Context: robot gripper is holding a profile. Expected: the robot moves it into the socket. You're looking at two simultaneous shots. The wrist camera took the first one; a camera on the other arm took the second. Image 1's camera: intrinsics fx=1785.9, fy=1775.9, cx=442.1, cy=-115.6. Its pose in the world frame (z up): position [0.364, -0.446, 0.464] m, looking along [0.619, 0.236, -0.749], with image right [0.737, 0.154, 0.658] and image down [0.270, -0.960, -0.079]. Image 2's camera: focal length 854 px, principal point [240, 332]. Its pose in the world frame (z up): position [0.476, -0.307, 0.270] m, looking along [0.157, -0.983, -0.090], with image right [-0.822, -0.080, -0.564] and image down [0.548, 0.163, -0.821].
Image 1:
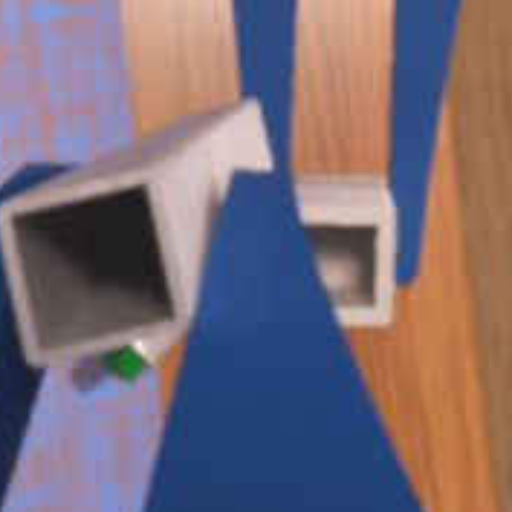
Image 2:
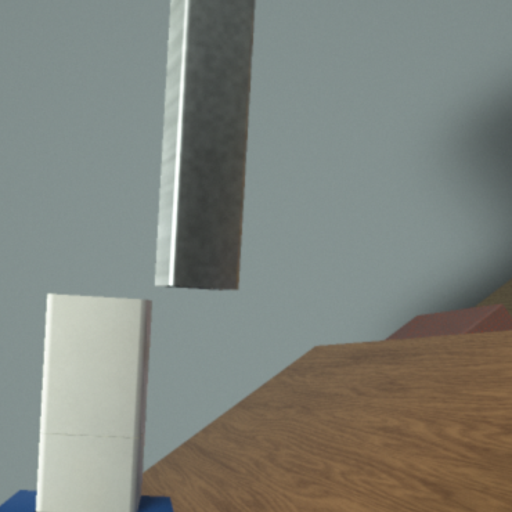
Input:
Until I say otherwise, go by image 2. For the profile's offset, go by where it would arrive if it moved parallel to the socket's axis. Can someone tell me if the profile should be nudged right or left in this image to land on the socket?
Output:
It should be nudged left.
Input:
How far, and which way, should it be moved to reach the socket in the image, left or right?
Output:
13.8 mm left
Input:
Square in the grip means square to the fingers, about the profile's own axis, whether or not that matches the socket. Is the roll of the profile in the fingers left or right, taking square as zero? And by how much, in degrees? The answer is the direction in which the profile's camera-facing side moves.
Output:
15.2 deg right
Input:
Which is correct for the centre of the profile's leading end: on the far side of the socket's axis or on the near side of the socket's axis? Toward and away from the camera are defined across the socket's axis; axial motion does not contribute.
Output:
near side
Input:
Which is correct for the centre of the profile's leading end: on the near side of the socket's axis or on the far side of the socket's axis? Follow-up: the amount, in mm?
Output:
16.4 mm to the near side
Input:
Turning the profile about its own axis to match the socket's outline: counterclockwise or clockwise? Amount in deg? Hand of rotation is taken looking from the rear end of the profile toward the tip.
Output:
15.2 deg clockwise
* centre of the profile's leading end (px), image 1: [227, 143]
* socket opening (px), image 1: [335, 265]
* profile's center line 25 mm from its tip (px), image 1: [213, 156]
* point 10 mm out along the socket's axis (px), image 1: [335, 275]
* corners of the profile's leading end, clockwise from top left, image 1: [181, 115], [256, 97], [273, 172], [198, 190]
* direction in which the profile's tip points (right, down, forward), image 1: [-0.06, 0.09, 0.99]
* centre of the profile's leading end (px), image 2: [195, 287]
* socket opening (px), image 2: [102, 297]
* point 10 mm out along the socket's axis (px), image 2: [106, 234]
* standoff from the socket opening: 2.0 mm
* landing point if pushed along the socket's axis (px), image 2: [194, 302]
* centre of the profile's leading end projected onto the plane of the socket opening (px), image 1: [228, 142]
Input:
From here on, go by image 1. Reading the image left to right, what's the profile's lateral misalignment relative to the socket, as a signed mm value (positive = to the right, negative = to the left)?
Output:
-14.1 mm
